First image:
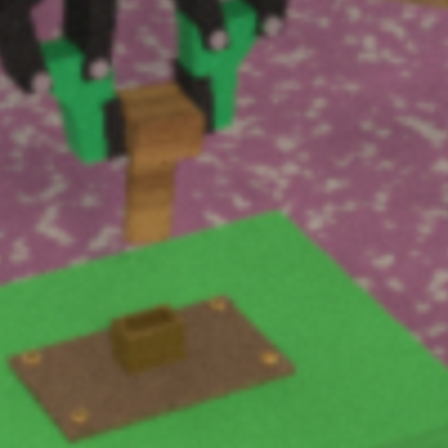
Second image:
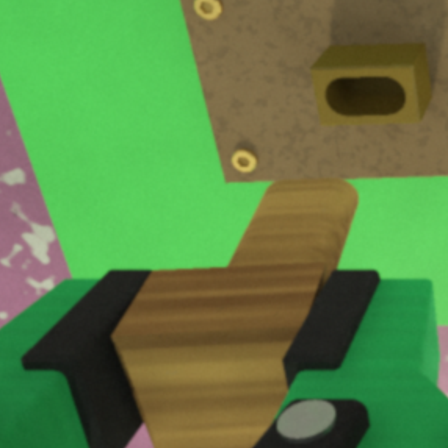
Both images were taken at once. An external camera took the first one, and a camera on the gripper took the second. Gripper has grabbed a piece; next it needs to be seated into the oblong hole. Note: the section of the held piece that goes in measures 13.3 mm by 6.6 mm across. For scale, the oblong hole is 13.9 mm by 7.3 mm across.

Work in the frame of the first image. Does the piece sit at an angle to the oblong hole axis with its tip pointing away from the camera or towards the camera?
Away

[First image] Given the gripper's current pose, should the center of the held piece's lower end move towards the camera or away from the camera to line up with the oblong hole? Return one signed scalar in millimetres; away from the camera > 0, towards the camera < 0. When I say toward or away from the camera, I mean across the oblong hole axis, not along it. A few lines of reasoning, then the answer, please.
The first image: tip at (146, 235), oblong hole at (148, 319)
The second image: tip at (312, 198), oblong hole at (365, 96)
Let g be the gap along the axis, d the offset away from the first image's camera, and s the offset to the right in the first image
s ≈ 0.6 mm
In the first image it looks 21.9 mm out along the axis: 0.83 g + 0.55 d = 21.9
In the second image it looks 16.5 mm out along the axis: 0.44 g - 0.87 d - 0.2 s = 16.5
Solving: g = 29.2 mm, d = -4.3 mm
Final answer: +4.3

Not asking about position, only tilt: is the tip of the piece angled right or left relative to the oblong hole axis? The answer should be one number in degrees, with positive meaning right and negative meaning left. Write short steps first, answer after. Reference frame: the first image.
Tip at (146, 235)
30 mm back along its center line: (153, 136)
If it were straight, that would be at (143, 133)
The difference has a component of 10.2 px right
At about 3.98 px/mm, that's 10.2 / 3.98 = 2.6 mm
Its back end leans asin(2.6 / 30) = 5° that way, so its tip points left
Final answer: -5
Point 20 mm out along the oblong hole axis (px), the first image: (145, 256)
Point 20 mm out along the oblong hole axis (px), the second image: (333, 145)
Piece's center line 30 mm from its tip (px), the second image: (253, 340)
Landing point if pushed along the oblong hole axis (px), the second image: (361, 118)
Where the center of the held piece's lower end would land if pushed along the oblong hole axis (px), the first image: (150, 328)
